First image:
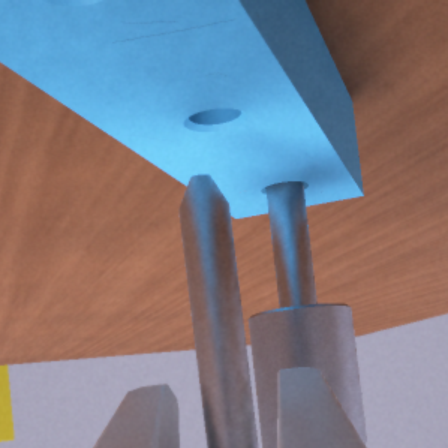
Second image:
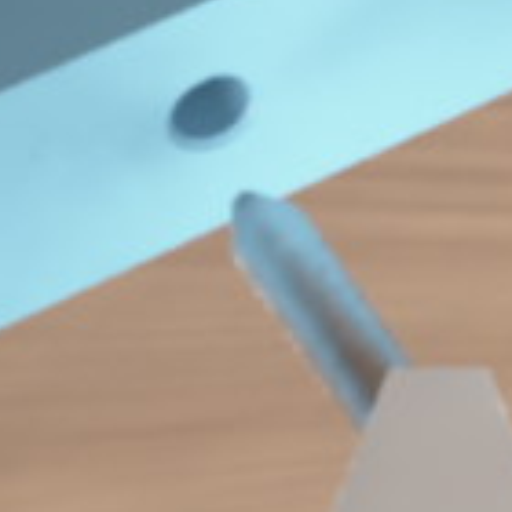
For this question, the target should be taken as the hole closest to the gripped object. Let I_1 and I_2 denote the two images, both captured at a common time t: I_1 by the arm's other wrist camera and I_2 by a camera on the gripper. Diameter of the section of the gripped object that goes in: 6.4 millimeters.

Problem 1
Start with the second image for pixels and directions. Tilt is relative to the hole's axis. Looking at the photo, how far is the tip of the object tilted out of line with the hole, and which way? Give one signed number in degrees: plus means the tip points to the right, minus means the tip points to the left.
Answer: -4.4°
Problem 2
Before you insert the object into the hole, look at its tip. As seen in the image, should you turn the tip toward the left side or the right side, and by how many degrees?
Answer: The right side, 4.4 degrees
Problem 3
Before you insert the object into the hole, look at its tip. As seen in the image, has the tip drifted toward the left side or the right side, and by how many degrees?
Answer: The left side, 4.4 degrees
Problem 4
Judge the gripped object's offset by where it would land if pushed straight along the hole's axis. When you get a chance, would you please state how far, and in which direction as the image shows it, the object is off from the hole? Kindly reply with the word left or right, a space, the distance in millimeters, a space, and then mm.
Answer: left 1.5 mm
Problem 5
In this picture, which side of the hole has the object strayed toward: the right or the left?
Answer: It has strayed toward the left.
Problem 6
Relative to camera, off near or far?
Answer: Far
